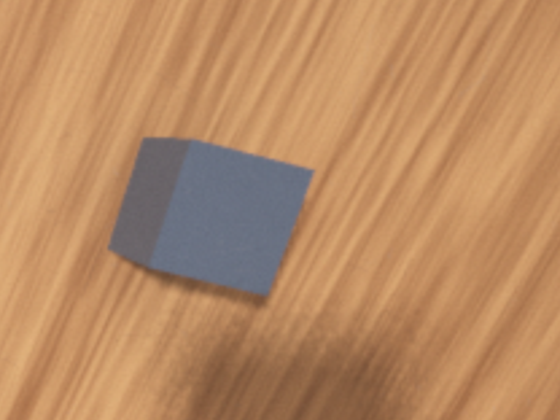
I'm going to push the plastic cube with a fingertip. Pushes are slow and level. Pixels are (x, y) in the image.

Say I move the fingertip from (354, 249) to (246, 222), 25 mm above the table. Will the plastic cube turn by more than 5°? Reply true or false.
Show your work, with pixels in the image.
In the image, it goes mostly left.
The center of mass is at (202, 212). Projected to the push's height, it's at (219, 216).
The push's line passes through the center of mass.
Pushing left, through the center of mass, slides it with almost no turn.
Answer: false
